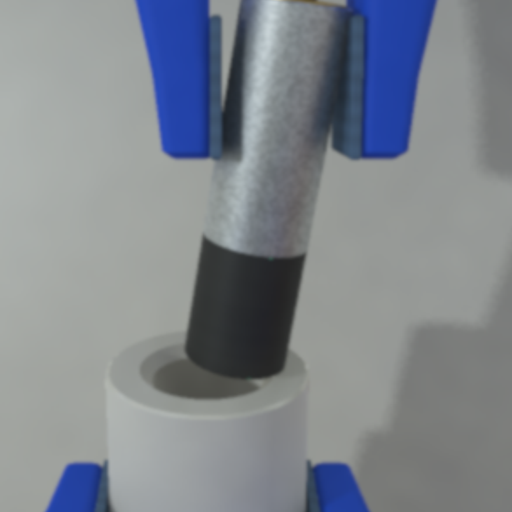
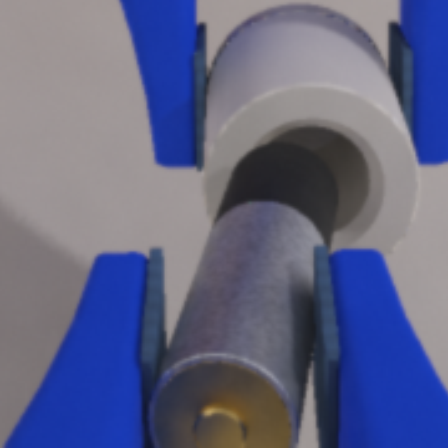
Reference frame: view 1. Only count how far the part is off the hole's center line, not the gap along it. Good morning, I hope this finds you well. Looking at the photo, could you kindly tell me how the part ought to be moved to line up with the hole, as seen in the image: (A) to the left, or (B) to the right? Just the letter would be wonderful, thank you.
A
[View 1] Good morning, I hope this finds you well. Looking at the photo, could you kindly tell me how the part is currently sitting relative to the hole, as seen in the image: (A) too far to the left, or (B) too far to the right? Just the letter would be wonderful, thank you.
B
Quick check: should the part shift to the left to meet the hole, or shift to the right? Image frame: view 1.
It should shift to the left.
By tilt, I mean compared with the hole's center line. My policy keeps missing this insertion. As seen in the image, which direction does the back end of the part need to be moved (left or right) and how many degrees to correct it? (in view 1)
Left, 9 degrees
